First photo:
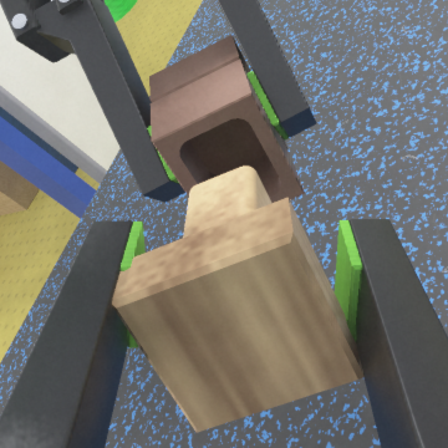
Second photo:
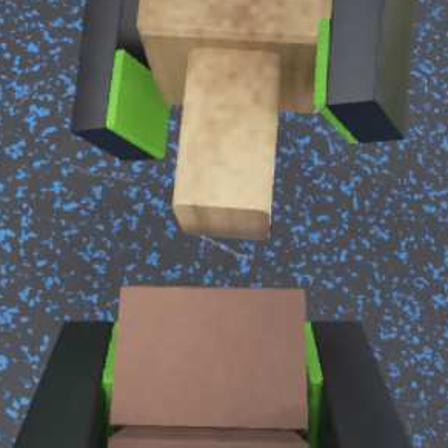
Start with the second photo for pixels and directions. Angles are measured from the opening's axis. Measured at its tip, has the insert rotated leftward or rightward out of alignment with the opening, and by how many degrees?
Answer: Leftward, 4°
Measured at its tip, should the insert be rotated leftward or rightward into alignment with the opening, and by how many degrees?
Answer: Rightward, 4°
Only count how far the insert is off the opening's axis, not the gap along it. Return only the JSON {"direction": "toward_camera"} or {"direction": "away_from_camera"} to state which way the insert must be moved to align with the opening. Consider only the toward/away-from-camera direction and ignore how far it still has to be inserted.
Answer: {"direction": "toward_camera"}
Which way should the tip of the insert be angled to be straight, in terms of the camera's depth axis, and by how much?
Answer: Toward the camera, 10°
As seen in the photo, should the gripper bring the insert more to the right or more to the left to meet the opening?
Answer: It should bring it more to the left.
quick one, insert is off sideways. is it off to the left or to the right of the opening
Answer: to the right
